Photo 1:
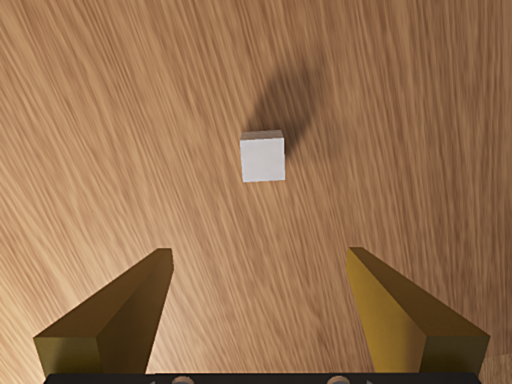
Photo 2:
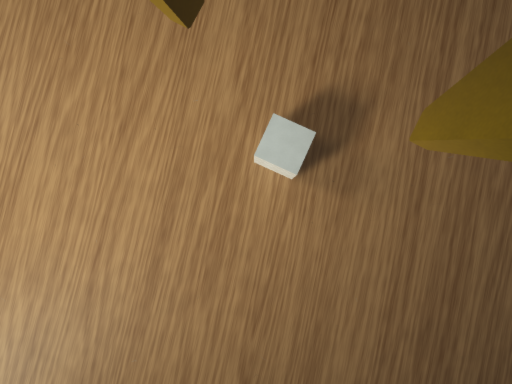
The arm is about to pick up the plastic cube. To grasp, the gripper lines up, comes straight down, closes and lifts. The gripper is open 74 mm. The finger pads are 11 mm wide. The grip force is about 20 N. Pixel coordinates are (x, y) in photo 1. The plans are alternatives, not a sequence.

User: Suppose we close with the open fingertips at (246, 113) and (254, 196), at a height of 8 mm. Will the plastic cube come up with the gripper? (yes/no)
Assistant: yes

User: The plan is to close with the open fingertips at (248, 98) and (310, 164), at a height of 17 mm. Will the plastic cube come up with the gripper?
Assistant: No.

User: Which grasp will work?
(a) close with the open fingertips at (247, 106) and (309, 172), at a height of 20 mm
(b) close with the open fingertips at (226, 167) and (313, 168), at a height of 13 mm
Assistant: (b)

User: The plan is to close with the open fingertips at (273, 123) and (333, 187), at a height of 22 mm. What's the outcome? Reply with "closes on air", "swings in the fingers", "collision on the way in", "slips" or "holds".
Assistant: slips

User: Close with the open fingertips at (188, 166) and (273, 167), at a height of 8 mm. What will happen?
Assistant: A finger hits the plastic cube on the way in.

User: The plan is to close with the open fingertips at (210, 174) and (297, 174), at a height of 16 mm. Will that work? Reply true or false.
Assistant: true
